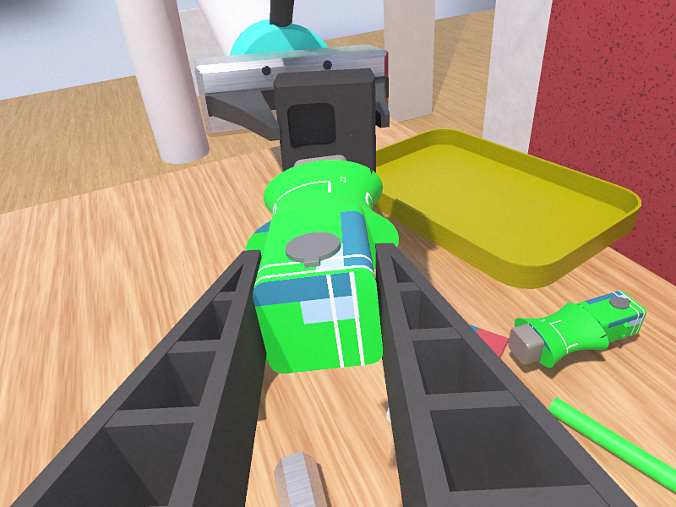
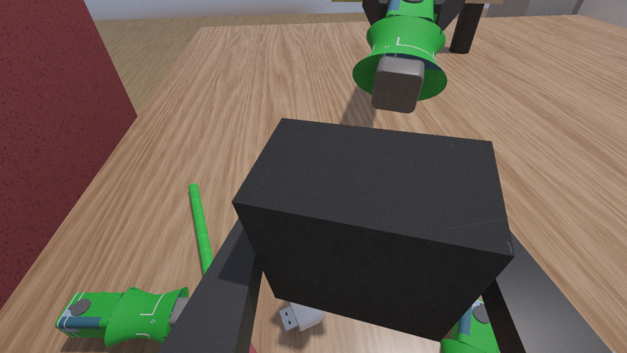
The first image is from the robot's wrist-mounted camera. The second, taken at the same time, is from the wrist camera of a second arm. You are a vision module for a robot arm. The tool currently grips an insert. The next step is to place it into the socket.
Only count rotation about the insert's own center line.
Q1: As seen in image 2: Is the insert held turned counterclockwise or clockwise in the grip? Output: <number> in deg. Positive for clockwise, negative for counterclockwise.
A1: 4
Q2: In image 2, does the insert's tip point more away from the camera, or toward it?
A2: Toward
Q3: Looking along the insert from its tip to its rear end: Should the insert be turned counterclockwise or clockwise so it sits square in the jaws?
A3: Counterclockwise
